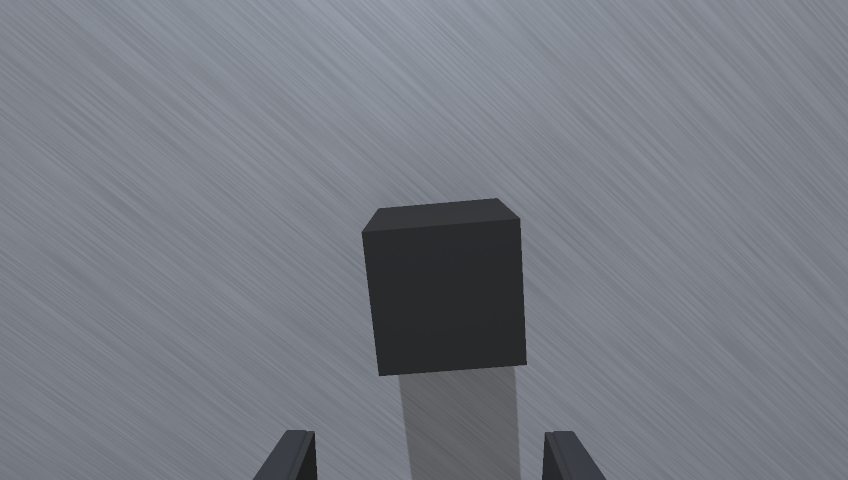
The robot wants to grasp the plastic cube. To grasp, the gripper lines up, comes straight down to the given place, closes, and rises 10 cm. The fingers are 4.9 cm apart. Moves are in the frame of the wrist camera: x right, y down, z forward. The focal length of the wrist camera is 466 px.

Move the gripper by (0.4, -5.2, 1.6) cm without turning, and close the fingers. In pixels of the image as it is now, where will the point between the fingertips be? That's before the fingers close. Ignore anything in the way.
(442, 229)

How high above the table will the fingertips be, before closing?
2.1 cm

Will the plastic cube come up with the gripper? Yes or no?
Yes
